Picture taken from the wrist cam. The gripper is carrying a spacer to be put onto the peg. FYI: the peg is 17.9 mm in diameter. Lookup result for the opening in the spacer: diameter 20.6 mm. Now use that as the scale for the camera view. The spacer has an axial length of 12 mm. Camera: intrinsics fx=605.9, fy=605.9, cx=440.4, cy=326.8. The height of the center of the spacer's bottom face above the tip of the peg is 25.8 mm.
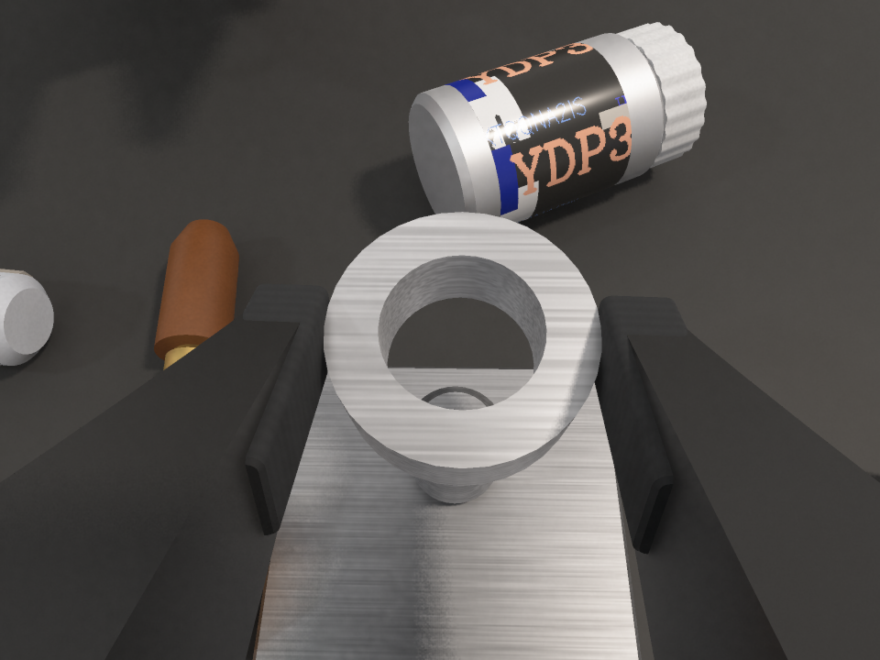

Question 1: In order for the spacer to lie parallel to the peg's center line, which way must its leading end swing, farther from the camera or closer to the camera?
closer
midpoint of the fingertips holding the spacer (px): (462, 324)
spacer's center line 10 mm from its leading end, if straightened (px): (461, 328)
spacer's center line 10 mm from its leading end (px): (461, 335)
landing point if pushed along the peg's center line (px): (457, 427)
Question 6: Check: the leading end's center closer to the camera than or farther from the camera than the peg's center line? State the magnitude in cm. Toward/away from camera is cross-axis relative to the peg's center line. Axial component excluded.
0.02 cm farther
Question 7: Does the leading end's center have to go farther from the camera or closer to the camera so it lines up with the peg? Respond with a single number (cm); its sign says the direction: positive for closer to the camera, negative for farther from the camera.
0.02
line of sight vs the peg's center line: 20°
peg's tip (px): (455, 428)
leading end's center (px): (460, 363)
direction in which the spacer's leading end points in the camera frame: [0.01, 0.40, 0.92]
